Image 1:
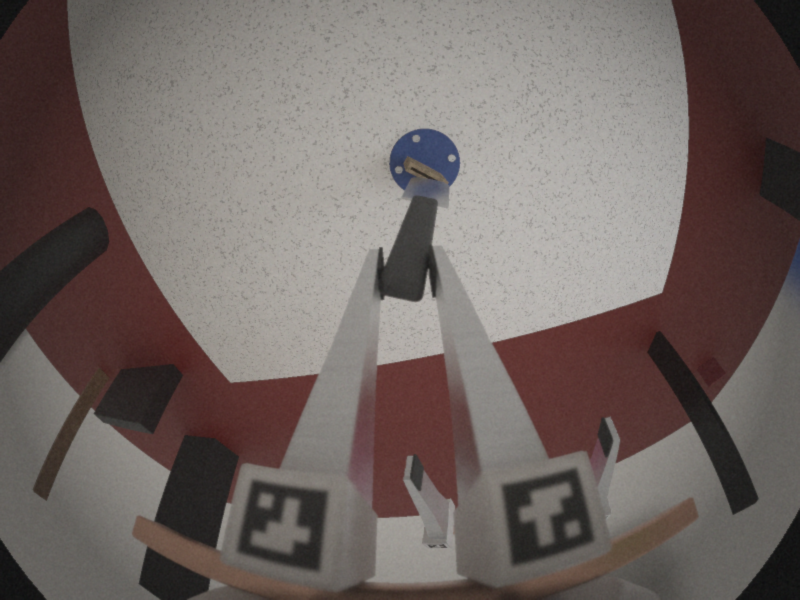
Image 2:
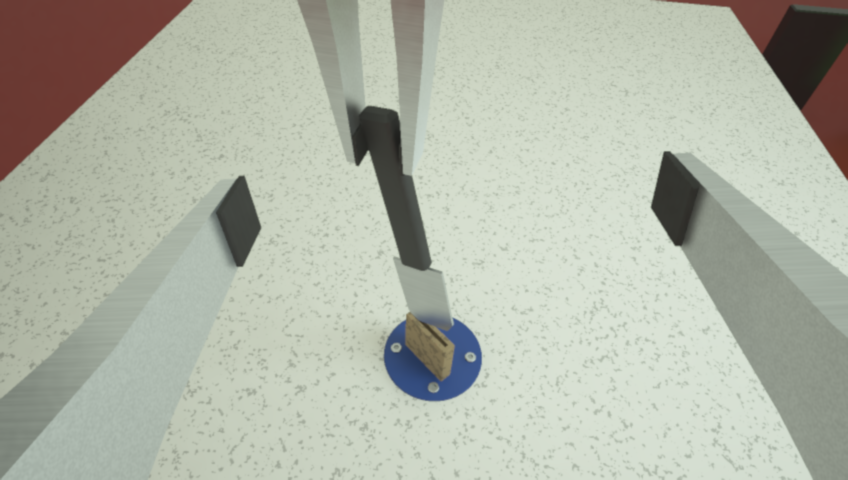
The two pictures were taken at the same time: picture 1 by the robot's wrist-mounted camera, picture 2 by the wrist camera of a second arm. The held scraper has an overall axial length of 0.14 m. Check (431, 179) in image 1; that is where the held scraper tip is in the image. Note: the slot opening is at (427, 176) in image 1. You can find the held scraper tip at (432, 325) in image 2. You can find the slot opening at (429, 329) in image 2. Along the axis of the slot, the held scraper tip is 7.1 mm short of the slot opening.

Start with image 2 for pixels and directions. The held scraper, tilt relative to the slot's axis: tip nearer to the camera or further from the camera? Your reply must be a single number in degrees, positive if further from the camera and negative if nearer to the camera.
-1
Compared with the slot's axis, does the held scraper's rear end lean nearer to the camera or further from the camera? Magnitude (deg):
Further, 1°
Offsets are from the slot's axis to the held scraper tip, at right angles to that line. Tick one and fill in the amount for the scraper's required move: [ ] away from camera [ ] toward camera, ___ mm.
Away from camera, 1 mm
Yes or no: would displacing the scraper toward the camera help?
No
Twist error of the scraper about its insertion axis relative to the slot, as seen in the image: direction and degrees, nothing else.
counterclockwise 20°
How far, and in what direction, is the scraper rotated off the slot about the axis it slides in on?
20 degrees counterclockwise
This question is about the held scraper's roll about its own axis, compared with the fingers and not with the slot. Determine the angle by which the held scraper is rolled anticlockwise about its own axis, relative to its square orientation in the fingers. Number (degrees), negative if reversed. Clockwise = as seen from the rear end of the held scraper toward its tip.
-11
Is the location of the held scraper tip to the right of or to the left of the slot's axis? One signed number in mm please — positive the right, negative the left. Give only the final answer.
+2
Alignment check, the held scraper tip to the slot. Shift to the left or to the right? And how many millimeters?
Left, 2 mm
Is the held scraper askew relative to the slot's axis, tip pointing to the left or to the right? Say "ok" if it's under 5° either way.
Right
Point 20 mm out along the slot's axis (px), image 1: (430, 182)
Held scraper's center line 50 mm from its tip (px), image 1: (425, 201)
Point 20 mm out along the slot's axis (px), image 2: (431, 309)
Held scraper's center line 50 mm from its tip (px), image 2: (418, 267)
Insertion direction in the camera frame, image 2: [-0.04, 0.67, 0.74]
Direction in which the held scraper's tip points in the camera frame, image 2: [0.16, 0.69, 0.71]
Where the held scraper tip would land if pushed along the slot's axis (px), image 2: (432, 331)
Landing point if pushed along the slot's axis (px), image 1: (429, 177)
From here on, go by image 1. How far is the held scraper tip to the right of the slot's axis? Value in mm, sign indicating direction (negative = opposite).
+2
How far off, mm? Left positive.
-2 mm
